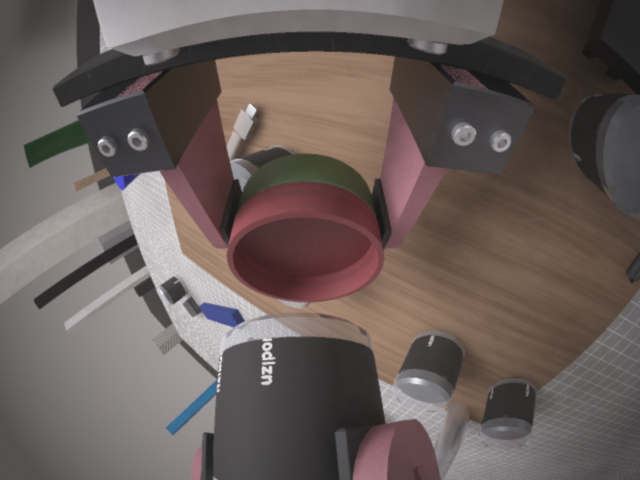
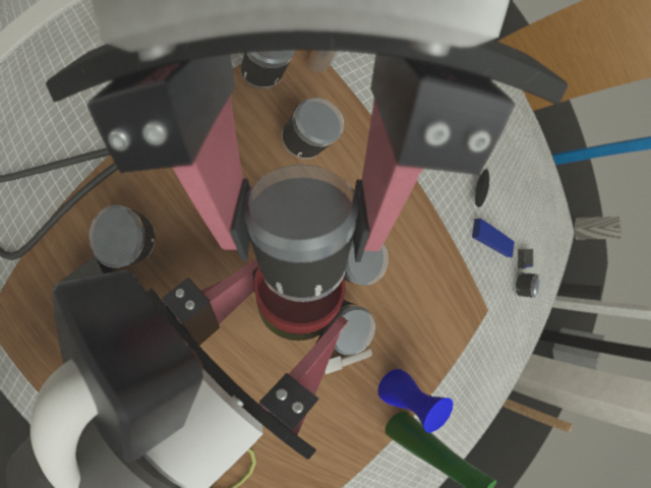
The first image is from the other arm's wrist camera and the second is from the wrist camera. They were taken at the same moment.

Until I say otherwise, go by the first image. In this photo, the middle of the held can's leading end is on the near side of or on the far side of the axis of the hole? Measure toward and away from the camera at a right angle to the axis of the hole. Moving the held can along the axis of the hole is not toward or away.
Near side

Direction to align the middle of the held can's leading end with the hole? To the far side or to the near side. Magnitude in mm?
Far side, 2 mm

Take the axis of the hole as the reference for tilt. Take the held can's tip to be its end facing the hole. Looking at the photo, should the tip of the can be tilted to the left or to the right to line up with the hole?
To the right.

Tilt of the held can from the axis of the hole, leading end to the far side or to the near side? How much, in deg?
Far side, 5°

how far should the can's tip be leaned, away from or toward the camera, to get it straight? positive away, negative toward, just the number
-5°

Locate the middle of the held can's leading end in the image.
x=296, y=342

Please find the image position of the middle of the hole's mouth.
x=305, y=268

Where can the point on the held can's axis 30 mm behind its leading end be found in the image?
x=303, y=475

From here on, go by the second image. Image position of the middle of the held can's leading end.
x=303, y=264

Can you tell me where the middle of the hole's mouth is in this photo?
x=300, y=283

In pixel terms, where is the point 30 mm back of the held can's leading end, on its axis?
x=301, y=215

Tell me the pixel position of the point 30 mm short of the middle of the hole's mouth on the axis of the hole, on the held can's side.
x=305, y=246

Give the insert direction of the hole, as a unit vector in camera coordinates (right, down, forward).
[-0.14, 0.58, 0.80]

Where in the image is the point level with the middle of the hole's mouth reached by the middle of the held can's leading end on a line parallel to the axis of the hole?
x=299, y=288

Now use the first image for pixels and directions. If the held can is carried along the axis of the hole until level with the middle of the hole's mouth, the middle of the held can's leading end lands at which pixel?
x=298, y=263
